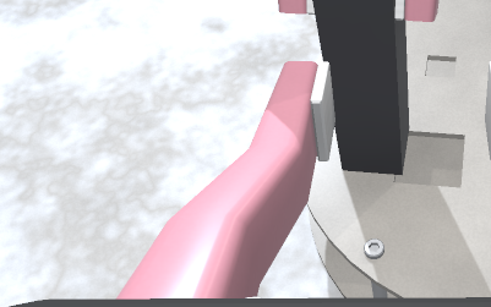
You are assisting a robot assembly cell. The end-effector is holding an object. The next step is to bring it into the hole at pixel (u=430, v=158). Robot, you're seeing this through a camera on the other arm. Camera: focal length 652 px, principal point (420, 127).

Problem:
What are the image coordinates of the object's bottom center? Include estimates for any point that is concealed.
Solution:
(376, 149)
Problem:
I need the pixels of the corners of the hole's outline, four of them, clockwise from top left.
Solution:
(401, 130), (465, 135), (461, 187), (393, 182)
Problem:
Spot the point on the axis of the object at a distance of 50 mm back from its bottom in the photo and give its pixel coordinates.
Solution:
(366, 46)
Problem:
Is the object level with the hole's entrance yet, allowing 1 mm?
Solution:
yes
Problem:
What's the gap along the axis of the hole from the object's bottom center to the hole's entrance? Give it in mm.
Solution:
0.1 mm
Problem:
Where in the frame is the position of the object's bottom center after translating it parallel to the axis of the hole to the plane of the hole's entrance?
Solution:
(376, 149)
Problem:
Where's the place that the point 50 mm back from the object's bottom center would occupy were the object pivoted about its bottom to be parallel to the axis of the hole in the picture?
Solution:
(366, 46)
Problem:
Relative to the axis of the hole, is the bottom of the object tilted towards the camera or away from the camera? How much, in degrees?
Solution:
0 deg
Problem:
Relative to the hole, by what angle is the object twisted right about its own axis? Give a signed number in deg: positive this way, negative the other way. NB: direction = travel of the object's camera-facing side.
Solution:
0
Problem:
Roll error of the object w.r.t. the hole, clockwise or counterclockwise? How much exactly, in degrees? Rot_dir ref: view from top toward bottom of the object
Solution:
0 deg
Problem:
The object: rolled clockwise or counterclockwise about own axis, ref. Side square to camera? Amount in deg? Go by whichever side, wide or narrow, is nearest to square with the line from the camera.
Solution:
clockwise, 13 deg
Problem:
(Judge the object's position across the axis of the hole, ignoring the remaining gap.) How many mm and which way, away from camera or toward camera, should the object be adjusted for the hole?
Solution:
4.8 mm toward the camera.
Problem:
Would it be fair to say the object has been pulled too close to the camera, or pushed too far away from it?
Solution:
pushed
